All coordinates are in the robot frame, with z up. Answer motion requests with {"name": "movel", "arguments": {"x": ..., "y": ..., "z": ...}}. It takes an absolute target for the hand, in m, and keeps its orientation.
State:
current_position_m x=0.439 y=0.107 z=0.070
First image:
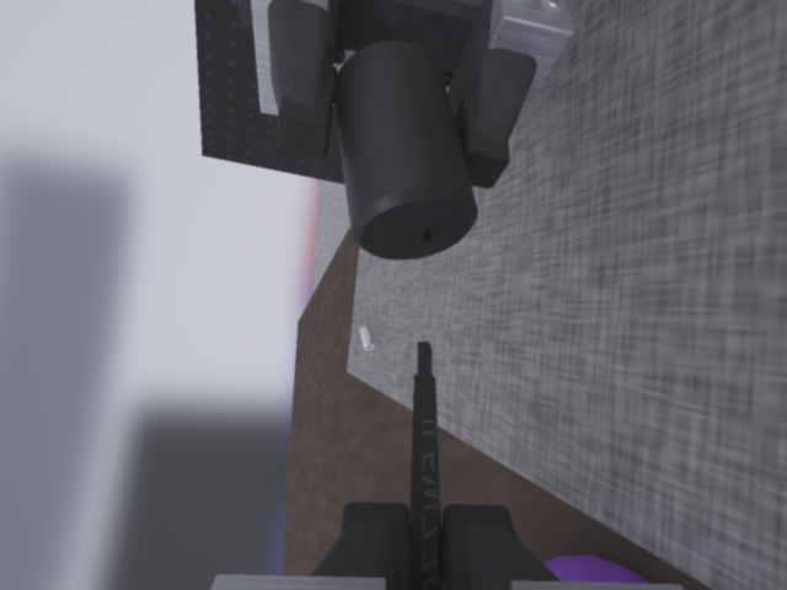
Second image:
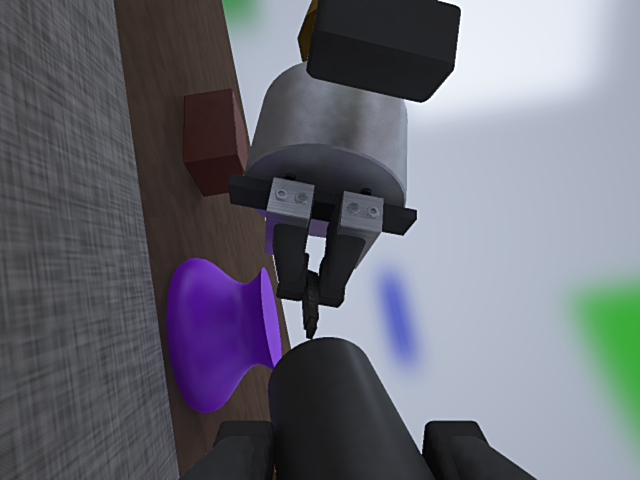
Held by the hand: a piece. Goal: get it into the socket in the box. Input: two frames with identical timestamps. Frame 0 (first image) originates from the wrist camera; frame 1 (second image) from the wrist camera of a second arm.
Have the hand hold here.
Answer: {"name": "movel", "arguments": {"x": 0.439, "y": 0.107, "z": 0.070}}
